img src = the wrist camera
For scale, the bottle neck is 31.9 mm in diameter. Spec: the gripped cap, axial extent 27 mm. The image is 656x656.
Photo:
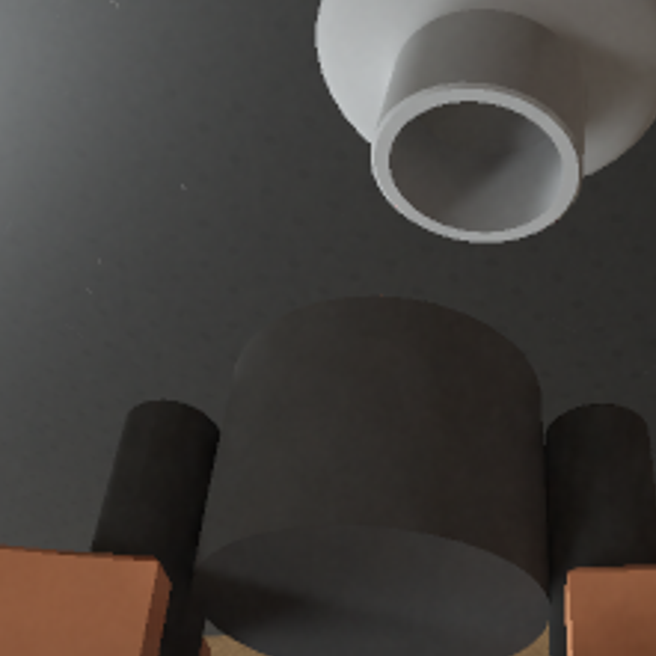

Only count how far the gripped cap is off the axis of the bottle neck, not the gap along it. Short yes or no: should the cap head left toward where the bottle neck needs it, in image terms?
No
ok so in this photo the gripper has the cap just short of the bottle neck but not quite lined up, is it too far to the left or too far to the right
too far to the left
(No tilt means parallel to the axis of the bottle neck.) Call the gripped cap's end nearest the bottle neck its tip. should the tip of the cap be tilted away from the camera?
no
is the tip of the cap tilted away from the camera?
yes
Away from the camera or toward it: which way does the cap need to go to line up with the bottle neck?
away
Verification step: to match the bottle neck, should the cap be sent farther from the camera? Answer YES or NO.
YES
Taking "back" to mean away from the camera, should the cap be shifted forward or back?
back
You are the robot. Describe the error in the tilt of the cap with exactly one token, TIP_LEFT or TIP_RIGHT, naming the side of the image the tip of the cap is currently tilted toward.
TIP_LEFT
